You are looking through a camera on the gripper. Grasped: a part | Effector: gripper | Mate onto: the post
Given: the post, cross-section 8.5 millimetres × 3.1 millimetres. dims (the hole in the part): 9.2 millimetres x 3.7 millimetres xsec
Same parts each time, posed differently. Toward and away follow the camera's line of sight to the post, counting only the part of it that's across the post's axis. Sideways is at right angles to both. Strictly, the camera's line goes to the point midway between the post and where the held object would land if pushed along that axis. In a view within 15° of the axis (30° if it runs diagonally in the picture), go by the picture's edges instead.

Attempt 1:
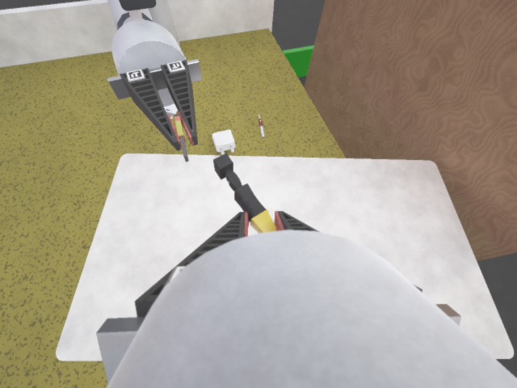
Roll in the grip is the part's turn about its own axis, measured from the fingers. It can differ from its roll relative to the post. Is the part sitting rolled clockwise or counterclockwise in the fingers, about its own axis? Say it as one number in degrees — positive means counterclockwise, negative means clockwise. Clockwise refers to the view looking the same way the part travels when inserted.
-4.5
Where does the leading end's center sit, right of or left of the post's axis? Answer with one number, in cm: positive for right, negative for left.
2.72
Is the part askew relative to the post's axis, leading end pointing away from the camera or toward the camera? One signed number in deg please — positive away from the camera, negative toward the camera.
-7.3
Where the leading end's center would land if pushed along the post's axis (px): [214, 141]

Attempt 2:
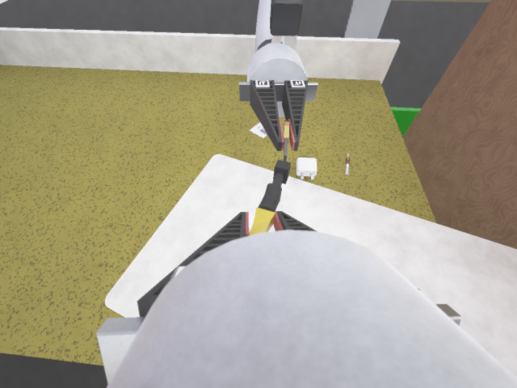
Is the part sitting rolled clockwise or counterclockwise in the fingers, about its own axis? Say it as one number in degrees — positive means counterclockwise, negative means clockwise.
-0.7
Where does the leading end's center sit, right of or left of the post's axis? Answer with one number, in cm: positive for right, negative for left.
-0.13
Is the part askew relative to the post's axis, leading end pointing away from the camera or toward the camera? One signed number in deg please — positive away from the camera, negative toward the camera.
3.3
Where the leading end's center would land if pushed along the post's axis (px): [283, 158]

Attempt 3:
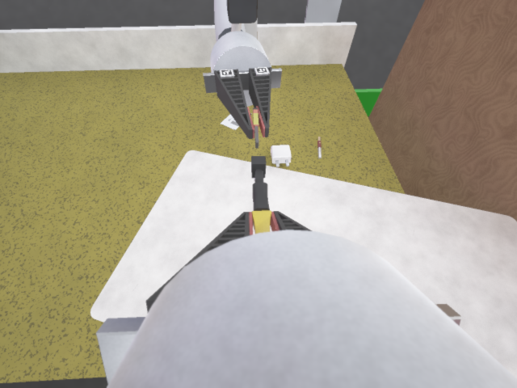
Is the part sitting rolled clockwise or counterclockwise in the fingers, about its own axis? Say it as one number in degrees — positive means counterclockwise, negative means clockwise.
0.0
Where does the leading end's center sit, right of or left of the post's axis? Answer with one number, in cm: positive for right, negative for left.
0.00
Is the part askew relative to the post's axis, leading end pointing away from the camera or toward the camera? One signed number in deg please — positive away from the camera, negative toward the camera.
0.0
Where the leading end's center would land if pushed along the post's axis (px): [257, 145]

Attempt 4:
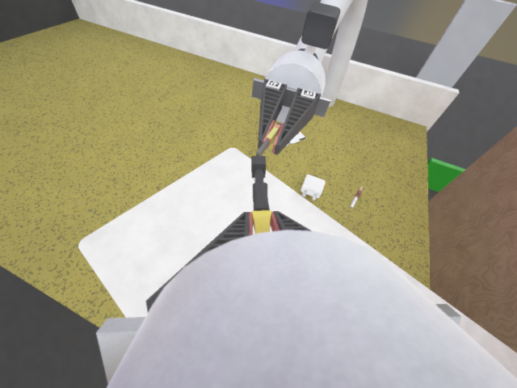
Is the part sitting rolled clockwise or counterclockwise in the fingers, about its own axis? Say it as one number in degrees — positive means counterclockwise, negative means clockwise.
0.0
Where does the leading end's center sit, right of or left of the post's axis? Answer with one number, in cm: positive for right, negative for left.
0.41
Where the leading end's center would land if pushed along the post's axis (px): [261, 158]

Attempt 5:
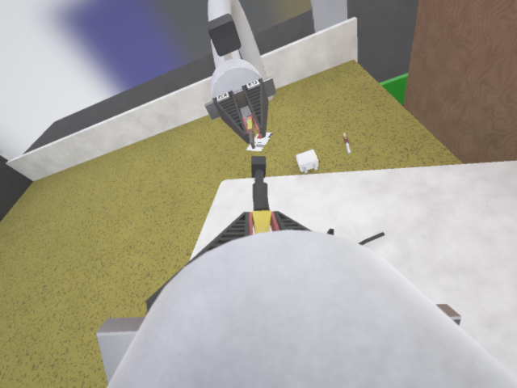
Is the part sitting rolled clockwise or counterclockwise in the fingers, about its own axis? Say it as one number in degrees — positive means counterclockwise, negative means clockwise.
0.0
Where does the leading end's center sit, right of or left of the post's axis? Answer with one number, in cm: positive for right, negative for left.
0.39
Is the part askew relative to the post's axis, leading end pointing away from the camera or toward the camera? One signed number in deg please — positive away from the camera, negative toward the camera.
-8.0
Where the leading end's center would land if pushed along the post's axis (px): [256, 144]
